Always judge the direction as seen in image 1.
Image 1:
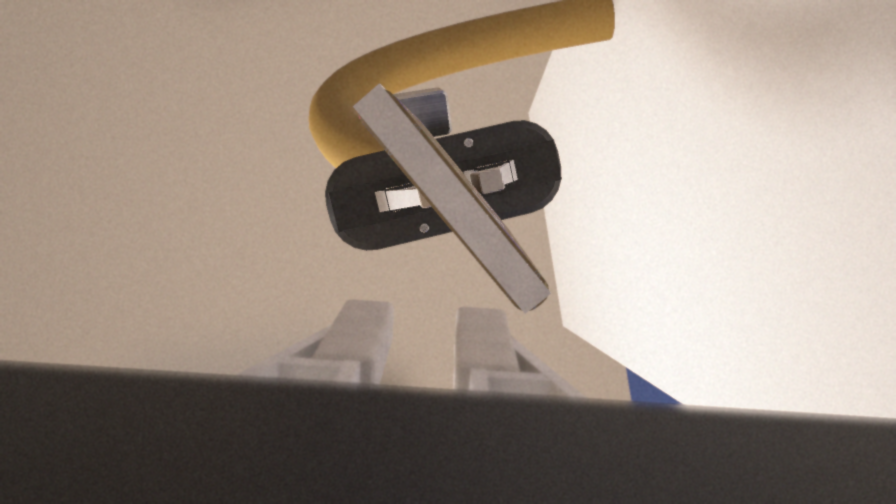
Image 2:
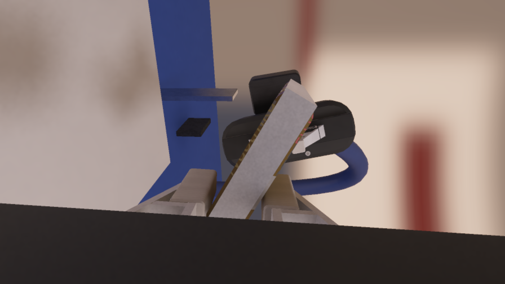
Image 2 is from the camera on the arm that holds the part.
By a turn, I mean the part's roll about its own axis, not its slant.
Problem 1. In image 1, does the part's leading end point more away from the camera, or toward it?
Toward

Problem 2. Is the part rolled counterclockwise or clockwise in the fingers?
Counterclockwise

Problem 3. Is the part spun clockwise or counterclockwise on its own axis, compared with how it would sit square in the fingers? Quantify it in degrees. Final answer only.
27° counterclockwise
